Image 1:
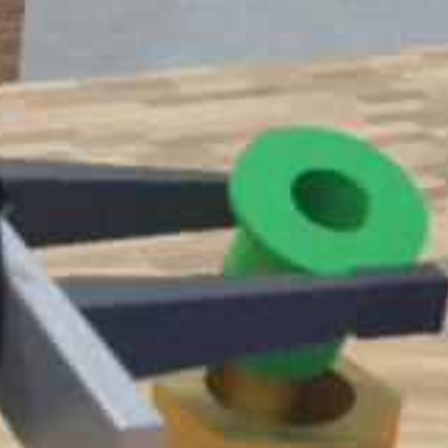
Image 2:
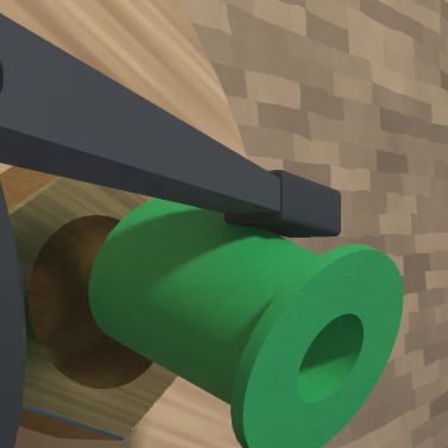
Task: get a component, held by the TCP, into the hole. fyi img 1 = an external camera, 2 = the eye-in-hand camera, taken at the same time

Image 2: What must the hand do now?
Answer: Tilt the component's back end 24.6° up in the image and 3.5° farther from the camera, pivoting on its leading end. Move the component 5 mm down in the image. Then guide it straight in.
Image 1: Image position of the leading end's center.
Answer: [275, 321]
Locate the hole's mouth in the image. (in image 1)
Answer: [280, 387]
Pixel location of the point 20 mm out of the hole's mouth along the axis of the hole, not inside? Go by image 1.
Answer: [295, 283]
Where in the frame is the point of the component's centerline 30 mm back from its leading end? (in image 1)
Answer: [328, 207]
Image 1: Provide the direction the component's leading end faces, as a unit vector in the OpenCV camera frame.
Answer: [-0.29, 0.70, 0.66]
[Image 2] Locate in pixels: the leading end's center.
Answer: [163, 269]
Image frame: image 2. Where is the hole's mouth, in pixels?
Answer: [107, 302]
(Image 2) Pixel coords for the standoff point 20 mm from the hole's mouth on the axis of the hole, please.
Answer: [218, 300]
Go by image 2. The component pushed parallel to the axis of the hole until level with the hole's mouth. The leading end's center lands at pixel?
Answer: [107, 271]
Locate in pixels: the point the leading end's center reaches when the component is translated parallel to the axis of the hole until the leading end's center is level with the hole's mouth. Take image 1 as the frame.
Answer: [267, 374]
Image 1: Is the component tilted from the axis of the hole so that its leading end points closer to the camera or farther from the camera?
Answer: farther
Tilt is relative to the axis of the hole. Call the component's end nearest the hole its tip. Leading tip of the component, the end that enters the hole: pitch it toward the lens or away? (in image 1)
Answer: Toward the lens
